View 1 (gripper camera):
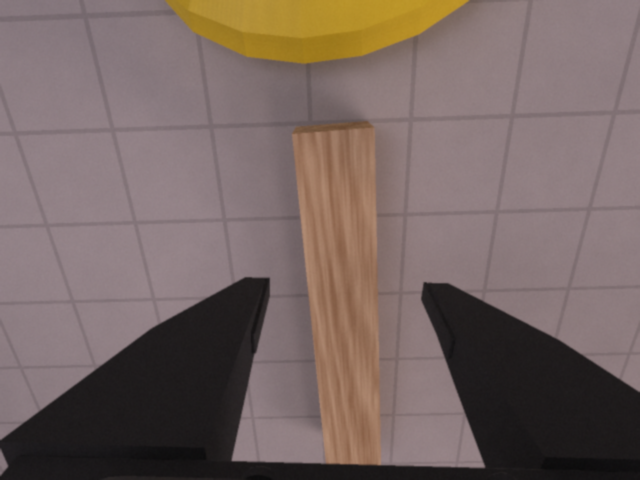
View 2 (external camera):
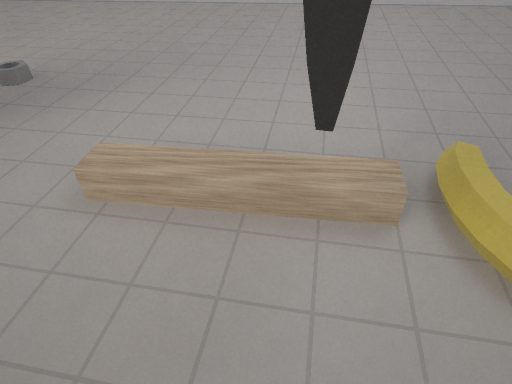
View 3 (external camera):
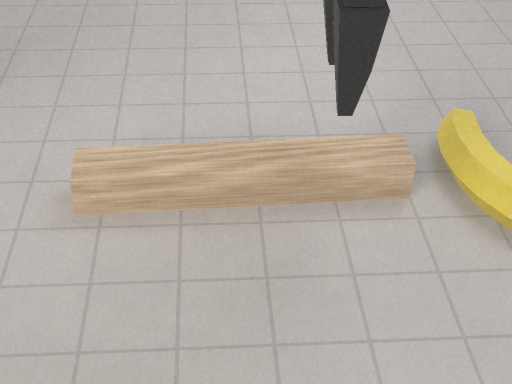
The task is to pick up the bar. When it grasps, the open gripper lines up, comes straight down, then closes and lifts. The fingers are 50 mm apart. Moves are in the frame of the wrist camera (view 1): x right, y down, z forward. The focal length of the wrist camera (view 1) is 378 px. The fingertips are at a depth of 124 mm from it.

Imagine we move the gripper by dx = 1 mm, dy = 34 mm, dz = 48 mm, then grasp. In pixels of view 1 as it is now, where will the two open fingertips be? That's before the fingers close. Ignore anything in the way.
(287, 347) and (396, 350)

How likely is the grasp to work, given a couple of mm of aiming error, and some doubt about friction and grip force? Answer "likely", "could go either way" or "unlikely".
unlikely
